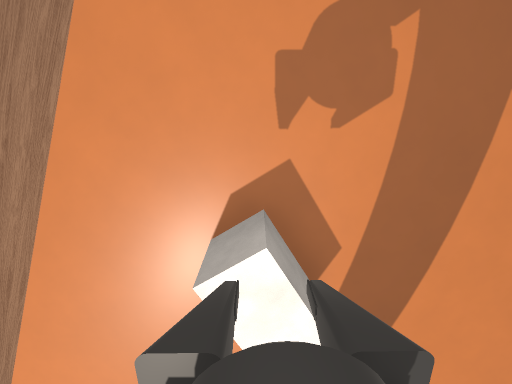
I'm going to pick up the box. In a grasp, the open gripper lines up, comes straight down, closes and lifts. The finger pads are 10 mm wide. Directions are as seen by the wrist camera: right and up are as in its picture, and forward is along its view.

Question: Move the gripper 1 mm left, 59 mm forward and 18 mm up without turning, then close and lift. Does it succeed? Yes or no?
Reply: No

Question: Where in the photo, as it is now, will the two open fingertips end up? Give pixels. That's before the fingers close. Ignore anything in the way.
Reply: (242, 238) and (291, 237)
